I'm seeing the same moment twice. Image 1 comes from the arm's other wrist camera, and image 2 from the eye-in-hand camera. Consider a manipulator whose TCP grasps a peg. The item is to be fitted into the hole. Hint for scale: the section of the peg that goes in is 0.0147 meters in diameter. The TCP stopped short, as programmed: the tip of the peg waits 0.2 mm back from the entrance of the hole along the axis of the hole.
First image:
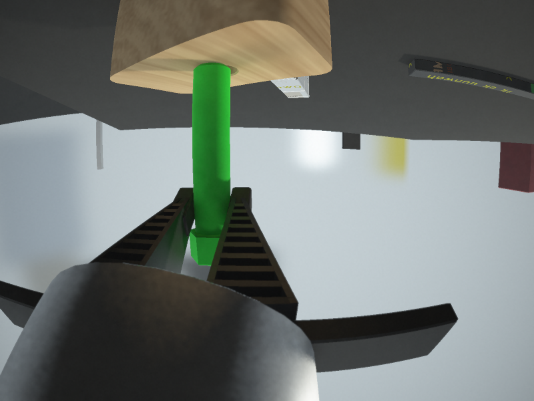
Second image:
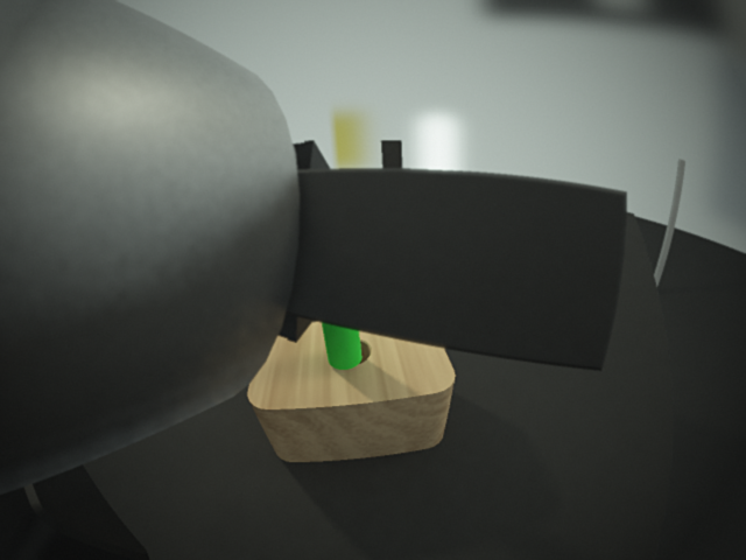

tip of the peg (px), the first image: (212, 67)
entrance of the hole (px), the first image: (215, 71)
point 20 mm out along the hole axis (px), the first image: (215, 118)
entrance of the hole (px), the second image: (350, 351)
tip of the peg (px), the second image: (345, 360)
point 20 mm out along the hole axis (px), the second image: (346, 315)
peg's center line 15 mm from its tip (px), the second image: (341, 333)
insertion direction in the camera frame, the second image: [0.06, 0.90, 0.44]
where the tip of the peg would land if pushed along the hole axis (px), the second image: (345, 360)
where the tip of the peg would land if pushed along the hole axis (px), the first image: (212, 66)
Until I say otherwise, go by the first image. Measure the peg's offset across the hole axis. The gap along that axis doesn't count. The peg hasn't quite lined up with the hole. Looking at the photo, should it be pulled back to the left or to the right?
It should be pulled back to the right.
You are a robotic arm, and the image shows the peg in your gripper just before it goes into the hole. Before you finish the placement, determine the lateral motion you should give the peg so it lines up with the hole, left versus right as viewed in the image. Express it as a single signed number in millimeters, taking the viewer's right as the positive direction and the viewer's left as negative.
+1.6 mm
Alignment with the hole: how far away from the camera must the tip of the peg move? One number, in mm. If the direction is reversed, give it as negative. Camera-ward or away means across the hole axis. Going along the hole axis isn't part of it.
+6.3
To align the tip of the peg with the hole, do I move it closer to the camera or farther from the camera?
farther
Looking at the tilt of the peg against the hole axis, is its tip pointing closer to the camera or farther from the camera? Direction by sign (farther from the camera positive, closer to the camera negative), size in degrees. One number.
0
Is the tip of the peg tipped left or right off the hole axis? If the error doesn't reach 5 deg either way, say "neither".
neither
